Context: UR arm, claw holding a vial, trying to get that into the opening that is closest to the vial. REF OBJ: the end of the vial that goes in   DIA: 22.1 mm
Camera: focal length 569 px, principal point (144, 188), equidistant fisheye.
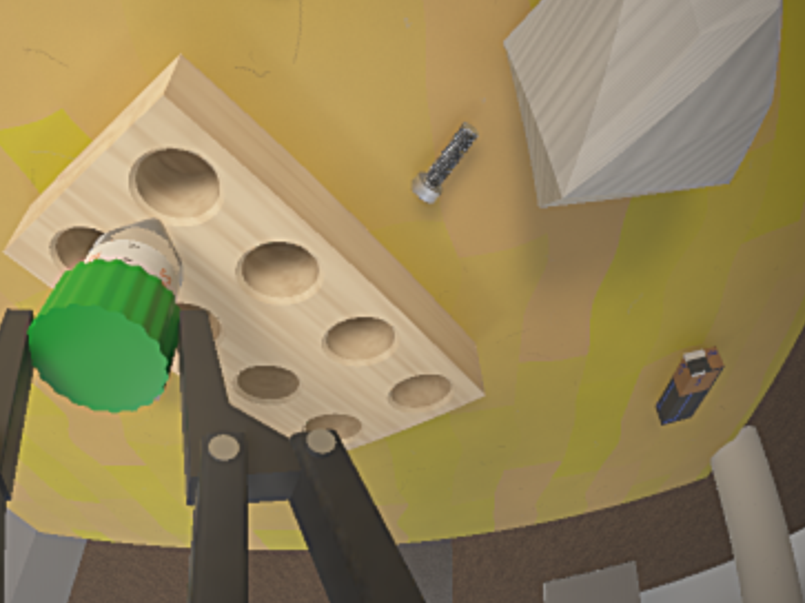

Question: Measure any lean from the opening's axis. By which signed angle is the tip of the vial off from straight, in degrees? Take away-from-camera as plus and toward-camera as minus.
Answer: +11°

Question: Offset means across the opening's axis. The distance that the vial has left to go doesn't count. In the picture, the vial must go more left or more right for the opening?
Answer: More right

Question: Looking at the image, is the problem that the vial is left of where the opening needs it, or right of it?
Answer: It's left of it.

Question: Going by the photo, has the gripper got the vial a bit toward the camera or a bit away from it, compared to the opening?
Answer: A bit away from the camera, 7.4 mm.

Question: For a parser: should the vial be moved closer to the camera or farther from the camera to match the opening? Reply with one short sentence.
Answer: It should be moved closer to the camera.
